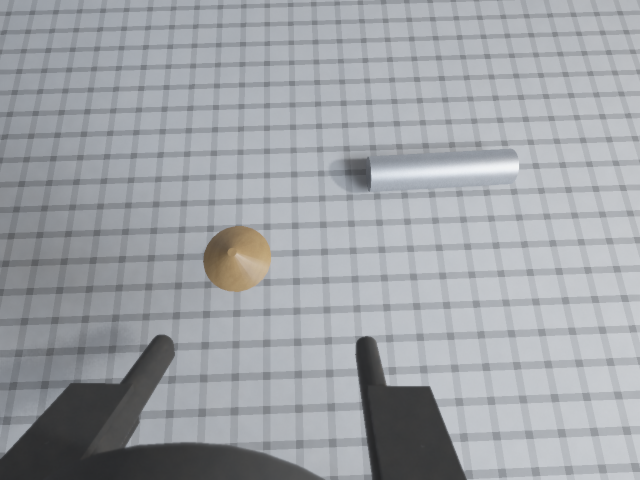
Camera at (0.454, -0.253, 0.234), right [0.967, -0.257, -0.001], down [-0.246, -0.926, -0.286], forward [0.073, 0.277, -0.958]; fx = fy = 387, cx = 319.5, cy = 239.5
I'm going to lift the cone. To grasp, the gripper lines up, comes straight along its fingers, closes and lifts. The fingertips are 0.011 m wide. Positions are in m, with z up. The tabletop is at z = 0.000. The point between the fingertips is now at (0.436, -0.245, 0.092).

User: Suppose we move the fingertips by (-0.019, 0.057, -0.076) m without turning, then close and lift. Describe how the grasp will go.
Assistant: The fingers miss it, and close on air.

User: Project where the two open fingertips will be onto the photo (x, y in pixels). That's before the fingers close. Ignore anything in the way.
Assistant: (174, 261) and (284, 262)

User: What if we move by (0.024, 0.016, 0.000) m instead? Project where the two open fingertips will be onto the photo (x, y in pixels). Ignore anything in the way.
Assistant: (233, 287) and (406, 289)

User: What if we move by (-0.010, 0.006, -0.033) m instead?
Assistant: (176, 340) and (321, 342)

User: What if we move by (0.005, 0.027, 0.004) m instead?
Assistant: (173, 269) and (348, 271)

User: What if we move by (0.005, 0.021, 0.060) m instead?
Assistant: (86, 242) and (373, 244)
